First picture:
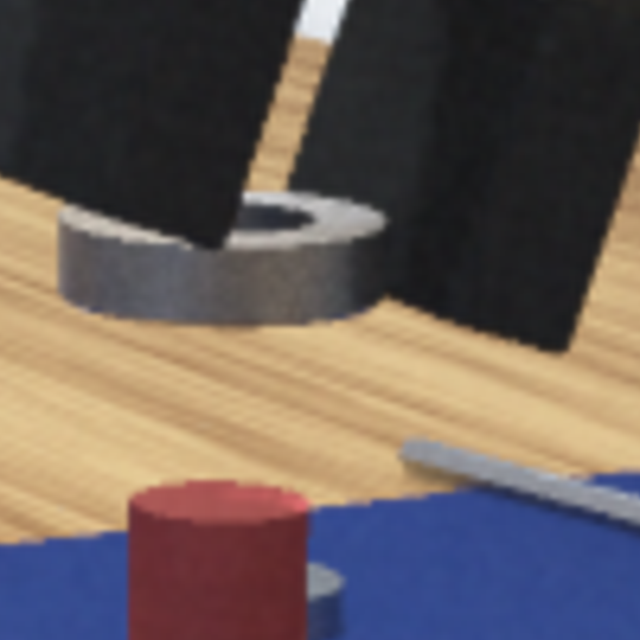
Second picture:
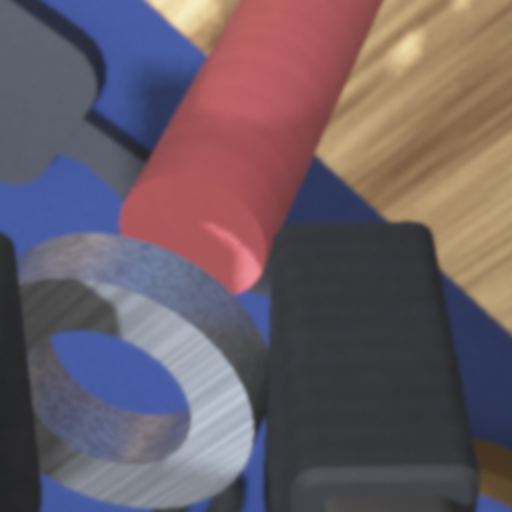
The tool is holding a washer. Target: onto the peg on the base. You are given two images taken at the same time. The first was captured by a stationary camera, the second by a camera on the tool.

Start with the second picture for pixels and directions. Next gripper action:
It's lined up and straight, so push it straight on.

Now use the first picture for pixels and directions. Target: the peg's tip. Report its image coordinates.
[219, 500]

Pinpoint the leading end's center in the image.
[220, 297]

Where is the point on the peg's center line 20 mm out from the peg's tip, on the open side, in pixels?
[227, 148]

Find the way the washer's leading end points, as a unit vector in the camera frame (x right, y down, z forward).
[-0.02, 0.97, 0.25]

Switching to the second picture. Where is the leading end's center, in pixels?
[131, 350]

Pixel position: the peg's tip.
[191, 239]

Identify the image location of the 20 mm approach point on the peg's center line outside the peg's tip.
[85, 446]

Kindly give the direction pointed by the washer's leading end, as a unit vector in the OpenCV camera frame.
[0.33, -0.67, 0.66]

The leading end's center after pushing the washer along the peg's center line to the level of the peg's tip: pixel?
[189, 237]

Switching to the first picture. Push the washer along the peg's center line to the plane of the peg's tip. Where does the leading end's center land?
[215, 500]
